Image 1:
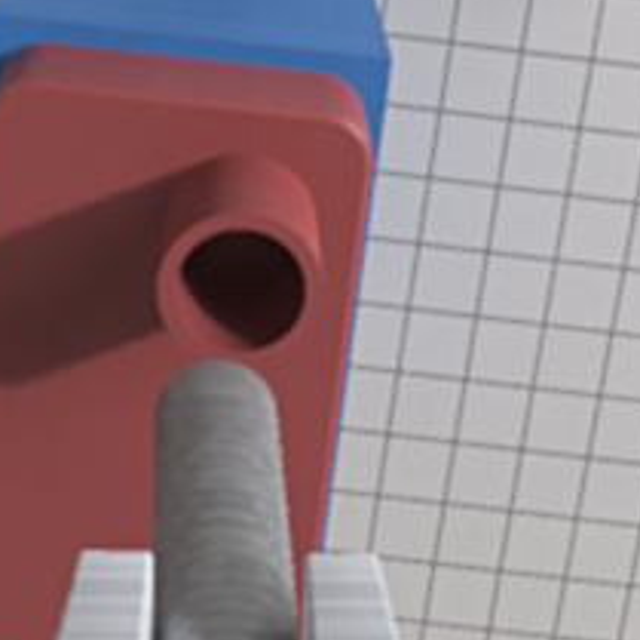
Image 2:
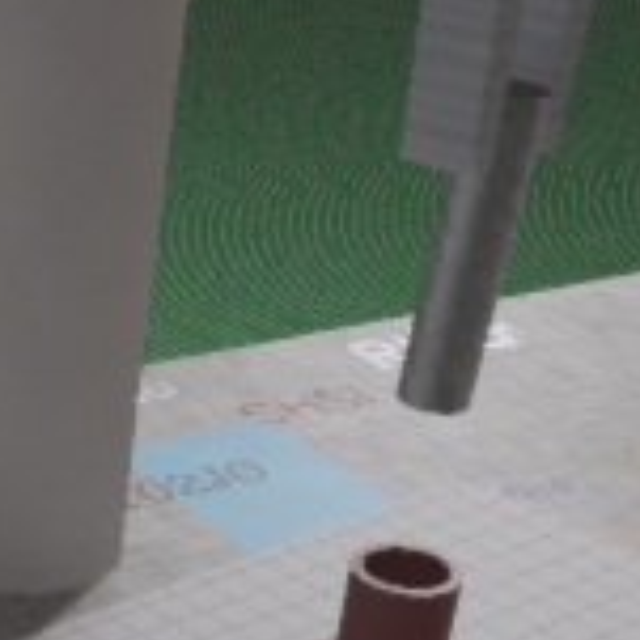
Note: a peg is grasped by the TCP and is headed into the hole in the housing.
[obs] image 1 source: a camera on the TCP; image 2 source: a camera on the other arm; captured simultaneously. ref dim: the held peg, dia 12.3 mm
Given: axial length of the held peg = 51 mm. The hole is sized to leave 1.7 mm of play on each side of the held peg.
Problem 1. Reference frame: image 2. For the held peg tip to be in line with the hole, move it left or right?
Right

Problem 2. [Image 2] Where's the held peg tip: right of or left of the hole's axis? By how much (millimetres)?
Left, 1.3 mm

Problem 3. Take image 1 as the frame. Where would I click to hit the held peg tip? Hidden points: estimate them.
(215, 415)

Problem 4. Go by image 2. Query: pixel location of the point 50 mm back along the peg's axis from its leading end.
(508, 93)

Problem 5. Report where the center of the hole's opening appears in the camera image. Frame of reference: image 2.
(406, 568)

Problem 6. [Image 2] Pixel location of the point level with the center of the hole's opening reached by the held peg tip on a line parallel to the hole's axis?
(398, 572)

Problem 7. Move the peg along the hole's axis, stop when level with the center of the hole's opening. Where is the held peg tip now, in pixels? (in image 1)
(219, 290)

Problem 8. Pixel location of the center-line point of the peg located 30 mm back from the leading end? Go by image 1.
(221, 581)

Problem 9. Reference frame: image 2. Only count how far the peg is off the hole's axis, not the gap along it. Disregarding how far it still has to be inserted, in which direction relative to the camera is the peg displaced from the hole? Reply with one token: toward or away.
toward

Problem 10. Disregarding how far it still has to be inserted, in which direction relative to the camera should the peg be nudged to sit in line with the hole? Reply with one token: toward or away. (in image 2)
away

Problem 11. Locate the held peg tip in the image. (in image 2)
(432, 399)

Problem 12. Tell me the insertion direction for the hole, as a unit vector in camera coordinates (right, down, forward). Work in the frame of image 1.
[-0.01, -0.25, 0.97]

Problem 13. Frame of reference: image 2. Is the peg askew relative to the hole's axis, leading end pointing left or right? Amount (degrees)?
Left, 3°

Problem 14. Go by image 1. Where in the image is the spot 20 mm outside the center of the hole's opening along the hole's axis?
(240, 362)

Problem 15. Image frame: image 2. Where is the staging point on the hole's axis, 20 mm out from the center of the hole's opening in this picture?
(427, 465)

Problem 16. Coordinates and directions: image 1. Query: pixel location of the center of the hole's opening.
(240, 291)
